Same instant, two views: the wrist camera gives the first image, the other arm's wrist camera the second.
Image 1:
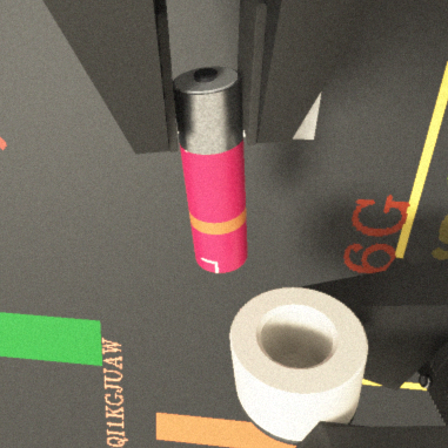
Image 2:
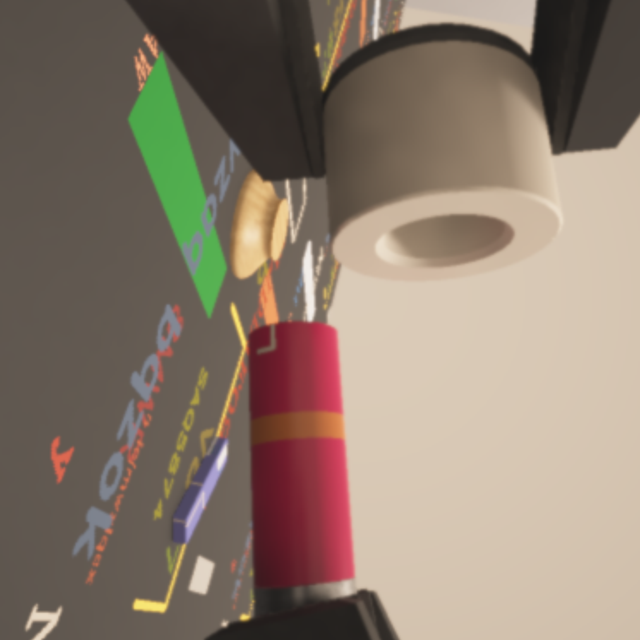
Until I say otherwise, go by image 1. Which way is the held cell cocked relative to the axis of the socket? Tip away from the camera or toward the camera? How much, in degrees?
away, 1 degree
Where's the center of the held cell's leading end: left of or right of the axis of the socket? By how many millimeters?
left, 17.5 mm
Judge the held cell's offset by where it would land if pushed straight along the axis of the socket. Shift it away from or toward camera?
Toward
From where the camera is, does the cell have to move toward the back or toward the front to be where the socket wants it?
front
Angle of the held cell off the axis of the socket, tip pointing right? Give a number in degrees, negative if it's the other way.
-2
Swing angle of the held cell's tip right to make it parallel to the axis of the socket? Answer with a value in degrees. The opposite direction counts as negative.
2
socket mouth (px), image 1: [296, 334]
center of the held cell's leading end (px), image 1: [221, 255]
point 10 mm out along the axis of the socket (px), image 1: [296, 307]
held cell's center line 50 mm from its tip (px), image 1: [205, 78]
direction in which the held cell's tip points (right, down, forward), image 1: [0.14, 0.76, 0.64]
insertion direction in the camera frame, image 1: [0.17, 0.77, 0.62]
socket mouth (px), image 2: [444, 243]
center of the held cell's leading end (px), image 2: [293, 333]
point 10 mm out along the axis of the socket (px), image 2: [452, 312]
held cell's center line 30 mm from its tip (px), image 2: [302, 533]
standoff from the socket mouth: 7.0 mm
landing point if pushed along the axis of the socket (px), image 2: [291, 291]
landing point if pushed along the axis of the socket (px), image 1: [223, 273]
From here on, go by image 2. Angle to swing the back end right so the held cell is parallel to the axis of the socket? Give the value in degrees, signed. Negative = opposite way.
-1
